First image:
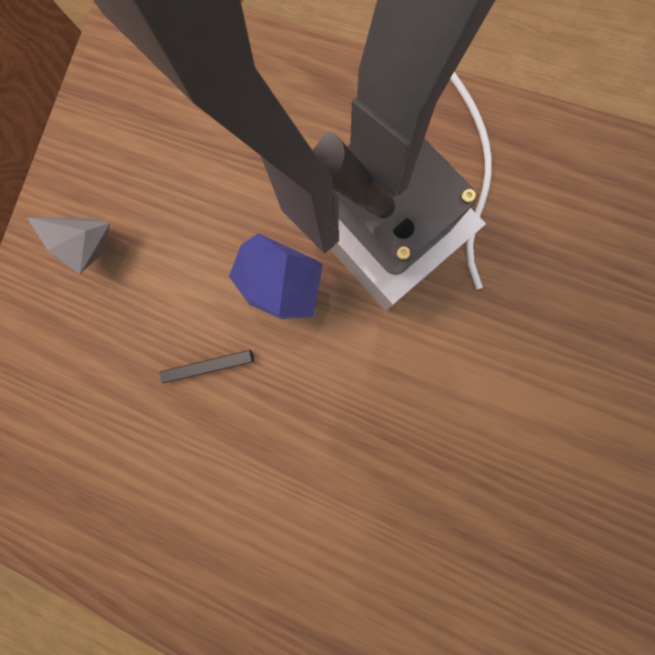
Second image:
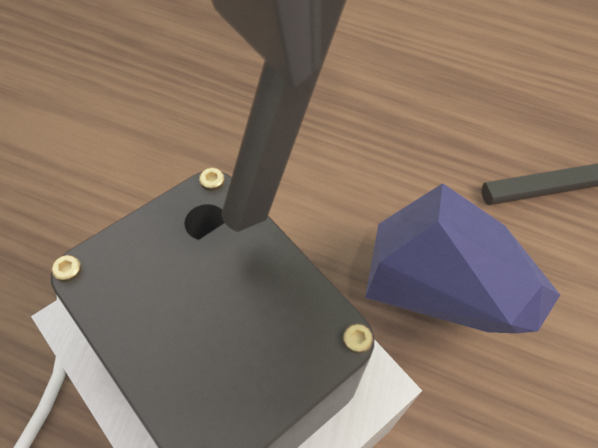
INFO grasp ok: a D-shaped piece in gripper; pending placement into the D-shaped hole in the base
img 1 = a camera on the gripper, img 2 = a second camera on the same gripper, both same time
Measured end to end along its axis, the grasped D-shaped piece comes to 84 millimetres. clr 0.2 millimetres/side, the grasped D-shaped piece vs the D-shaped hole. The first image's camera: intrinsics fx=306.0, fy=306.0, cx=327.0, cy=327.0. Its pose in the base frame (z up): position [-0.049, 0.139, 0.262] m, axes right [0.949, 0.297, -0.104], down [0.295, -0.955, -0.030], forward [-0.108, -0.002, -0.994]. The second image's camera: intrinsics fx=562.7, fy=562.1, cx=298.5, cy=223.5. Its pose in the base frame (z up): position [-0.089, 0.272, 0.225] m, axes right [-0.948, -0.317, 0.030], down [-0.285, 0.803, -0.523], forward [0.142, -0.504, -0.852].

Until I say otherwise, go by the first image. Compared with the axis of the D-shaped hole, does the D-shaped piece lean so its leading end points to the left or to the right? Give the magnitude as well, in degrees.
right, 10 degrees
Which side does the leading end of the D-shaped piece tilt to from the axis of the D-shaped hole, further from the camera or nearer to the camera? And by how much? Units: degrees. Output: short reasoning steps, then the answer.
Leading end at (383, 206)
50 mm back along its center line: (358, 185)
If it were straight, that would be at (395, 145)
The difference has a component of 42.6 px nearer to the camera
At about 2.87 px/mm, that's 42.6 / 2.87 = 14.8 mm
Its upper end leans asin(14.8 / 50) = 17° that way, so its leading end points further from the camera
Answer: further, 17 degrees
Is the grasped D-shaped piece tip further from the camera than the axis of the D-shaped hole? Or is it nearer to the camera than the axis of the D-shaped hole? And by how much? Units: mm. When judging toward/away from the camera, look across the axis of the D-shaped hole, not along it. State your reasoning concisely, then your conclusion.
The first image: leading end at (383, 206), D-shaped hole at (403, 228)
The second image: leading end at (244, 217), D-shaped hole at (206, 222)
Let g be the gap along the axis, d the offset away from the first image's camera, and s the offset to the right in the first image
s ≈ -12.9 mm
In the first image it looks 6.4 mm out along the axis: 0.35 g + 0.93 d + 0.1 s = 6.4
In the second image it looks -0.7 mm out along the axis: 0.54 g - 0.71 d + 0.45 s = -0.7
Solving: g = 13.6 mm, d = 3.2 mm
Answer: further, 3.2 mm
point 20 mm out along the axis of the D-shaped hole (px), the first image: (409, 213)
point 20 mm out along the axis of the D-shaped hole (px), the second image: (196, 178)
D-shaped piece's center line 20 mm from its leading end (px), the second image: (264, 155)
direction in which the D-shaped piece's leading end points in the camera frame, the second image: [-0.29, 0.68, 0.67]
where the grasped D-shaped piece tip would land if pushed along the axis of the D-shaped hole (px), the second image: (247, 244)
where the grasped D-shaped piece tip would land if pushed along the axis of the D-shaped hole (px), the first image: (381, 217)
